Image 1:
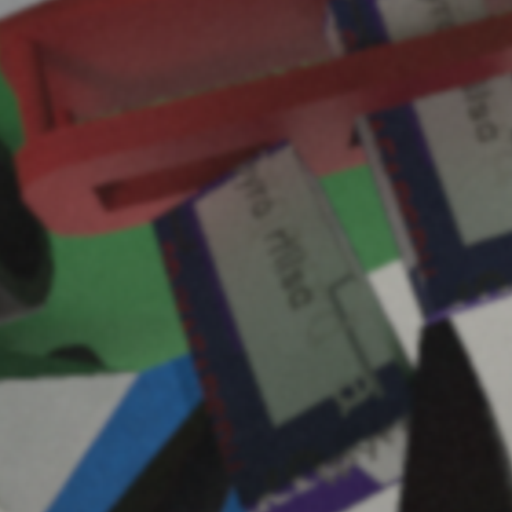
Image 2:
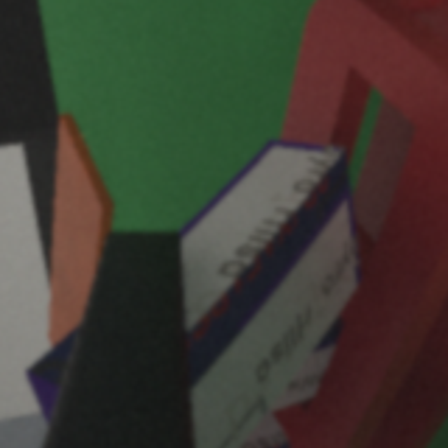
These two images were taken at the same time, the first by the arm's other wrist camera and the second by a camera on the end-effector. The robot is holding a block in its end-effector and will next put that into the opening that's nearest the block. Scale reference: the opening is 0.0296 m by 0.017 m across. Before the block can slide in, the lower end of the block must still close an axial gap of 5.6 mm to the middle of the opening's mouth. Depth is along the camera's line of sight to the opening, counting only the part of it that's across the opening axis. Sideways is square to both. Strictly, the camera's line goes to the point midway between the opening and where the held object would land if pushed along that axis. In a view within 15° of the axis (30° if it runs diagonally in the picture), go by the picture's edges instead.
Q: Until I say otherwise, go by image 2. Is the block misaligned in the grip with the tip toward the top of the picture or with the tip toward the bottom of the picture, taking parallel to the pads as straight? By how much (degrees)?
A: up, 12 degrees

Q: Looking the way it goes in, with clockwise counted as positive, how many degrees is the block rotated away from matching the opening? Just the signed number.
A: -20

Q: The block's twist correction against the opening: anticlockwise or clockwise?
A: The twist correction is clockwise.

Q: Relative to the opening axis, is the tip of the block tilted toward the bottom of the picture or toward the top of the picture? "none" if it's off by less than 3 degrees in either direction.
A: up

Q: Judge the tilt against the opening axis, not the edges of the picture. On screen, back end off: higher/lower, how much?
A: Lower, 25°

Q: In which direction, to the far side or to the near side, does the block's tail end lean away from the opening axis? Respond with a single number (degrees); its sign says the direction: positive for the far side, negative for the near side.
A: -21

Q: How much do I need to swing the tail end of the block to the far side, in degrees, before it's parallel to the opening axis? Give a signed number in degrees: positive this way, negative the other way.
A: 21

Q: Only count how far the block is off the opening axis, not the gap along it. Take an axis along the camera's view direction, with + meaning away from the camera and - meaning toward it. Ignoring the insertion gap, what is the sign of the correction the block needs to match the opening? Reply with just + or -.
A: -

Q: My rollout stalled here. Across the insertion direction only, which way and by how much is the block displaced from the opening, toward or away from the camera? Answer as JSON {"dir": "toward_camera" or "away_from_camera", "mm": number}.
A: {"dir": "away_from_camera", "mm": 5.1}

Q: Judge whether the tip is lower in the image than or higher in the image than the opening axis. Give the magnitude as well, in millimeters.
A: lower, 4.1 mm
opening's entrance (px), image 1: (187, 178)
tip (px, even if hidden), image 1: (236, 200)
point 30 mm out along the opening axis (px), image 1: (240, 358)
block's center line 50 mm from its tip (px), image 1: (339, 451)
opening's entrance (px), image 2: (358, 171)
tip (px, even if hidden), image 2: (319, 210)
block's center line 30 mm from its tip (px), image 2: (215, 334)
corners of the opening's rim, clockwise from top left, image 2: (349, 63), (416, 126), (364, 273), (311, 206)
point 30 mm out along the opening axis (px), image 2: (181, 216)
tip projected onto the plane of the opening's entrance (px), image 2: (348, 201)
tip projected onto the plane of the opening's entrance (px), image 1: (226, 168)
